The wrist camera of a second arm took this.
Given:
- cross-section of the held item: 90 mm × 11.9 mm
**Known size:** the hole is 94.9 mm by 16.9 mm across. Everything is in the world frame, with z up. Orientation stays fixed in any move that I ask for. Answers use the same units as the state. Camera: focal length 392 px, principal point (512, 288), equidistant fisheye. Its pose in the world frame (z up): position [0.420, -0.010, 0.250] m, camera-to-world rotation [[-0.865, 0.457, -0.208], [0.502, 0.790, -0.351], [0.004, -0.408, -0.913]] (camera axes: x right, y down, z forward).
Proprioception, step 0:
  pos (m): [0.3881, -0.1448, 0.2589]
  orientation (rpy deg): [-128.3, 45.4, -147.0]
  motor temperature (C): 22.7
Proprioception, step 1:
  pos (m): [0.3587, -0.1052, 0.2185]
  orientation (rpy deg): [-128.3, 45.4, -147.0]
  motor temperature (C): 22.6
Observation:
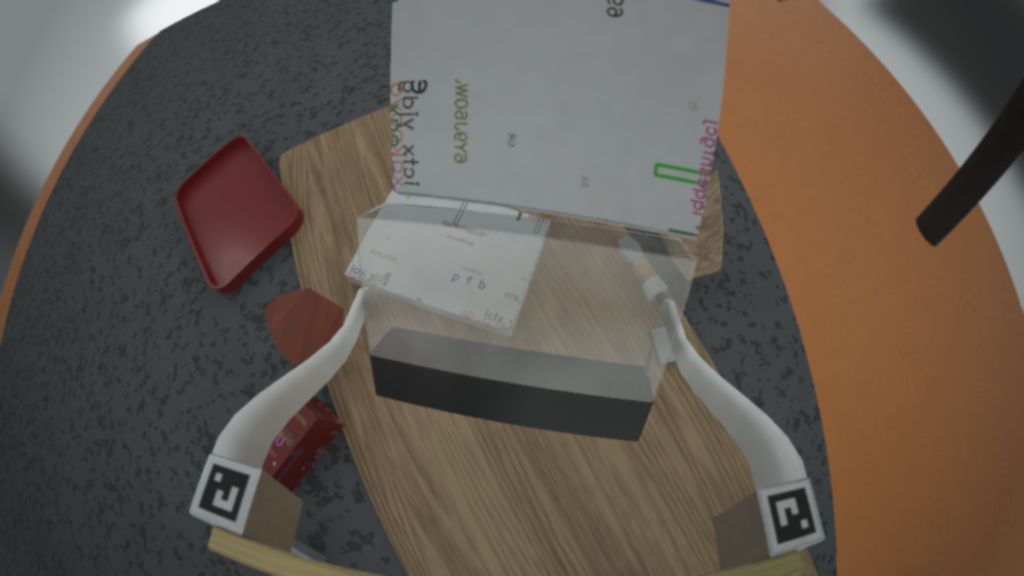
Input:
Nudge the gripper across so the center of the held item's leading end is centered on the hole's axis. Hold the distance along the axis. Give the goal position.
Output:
[0.3618, -0.1067, 0.2191]
